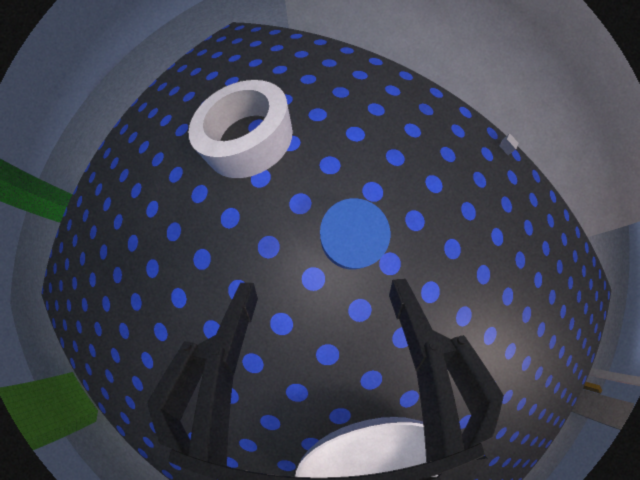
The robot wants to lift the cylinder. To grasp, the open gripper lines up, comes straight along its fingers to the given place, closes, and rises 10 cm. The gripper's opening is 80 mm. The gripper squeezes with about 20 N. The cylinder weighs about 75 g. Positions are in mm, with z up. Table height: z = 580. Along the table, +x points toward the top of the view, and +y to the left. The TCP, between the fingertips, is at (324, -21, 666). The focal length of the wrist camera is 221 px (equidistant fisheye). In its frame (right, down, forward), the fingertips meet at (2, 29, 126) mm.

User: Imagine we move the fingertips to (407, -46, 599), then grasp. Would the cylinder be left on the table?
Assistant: Yes.

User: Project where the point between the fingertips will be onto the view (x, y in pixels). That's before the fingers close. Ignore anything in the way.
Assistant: (348, 196)

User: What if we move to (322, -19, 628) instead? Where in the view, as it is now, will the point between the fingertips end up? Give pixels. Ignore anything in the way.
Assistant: (319, 290)

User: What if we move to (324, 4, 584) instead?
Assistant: (296, 286)

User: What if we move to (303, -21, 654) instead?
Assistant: (323, 322)

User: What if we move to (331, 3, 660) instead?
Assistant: (282, 278)

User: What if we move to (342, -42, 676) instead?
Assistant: (360, 257)

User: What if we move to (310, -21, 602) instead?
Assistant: (323, 302)

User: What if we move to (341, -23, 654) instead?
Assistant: (324, 263)

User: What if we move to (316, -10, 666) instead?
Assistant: (303, 304)
